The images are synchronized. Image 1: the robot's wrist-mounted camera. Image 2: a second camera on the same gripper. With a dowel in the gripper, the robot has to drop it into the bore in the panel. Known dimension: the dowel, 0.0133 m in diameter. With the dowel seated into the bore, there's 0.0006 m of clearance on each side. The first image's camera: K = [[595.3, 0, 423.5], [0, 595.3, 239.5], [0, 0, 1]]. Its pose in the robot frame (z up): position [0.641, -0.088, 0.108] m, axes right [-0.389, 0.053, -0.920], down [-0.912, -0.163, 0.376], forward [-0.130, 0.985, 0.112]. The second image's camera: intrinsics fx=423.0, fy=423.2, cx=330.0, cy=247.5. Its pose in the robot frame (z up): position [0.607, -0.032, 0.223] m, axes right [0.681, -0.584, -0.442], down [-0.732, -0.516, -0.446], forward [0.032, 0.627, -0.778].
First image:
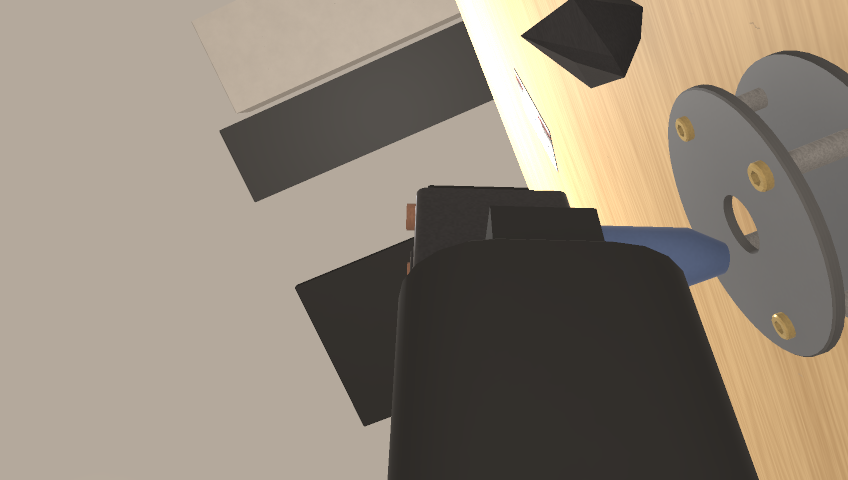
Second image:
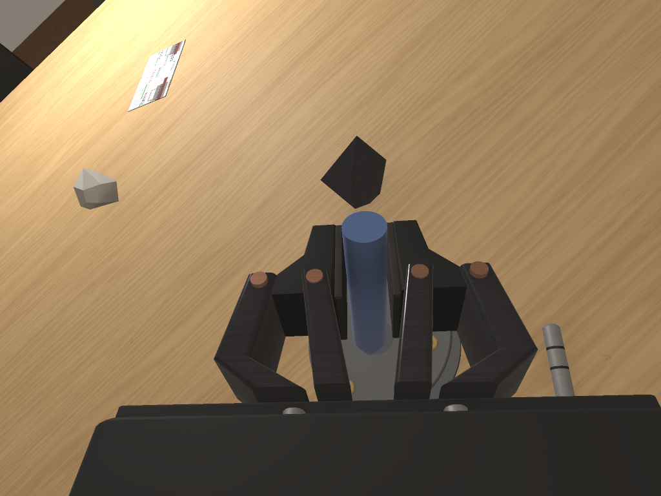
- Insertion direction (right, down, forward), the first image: [0.92, -0.38, -0.11]
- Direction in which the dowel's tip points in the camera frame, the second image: [0.09, 0.68, 0.73]
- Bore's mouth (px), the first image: (740, 224)
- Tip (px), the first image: (721, 258)
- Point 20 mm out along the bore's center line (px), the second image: (359, 323)
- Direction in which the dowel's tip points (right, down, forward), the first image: [1.00, 0.03, 0.00]

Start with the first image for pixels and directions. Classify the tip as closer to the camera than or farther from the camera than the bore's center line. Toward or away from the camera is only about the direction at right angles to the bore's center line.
Closer

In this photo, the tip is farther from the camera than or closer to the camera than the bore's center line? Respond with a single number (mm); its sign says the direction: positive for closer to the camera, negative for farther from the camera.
2.7
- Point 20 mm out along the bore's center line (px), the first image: (656, 257)
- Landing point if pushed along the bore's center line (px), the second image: (377, 351)

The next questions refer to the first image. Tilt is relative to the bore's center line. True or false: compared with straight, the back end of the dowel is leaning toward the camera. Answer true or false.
true
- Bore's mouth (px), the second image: (377, 337)
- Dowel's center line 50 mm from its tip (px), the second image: (366, 267)

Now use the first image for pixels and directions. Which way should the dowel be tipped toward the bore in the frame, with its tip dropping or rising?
rising
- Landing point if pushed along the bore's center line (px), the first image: (756, 245)
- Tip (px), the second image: (370, 346)
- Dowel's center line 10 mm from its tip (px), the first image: (676, 257)

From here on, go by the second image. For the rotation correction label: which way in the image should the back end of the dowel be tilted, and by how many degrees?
Left, 20°

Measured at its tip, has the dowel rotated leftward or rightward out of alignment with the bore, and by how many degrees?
Leftward, 20°
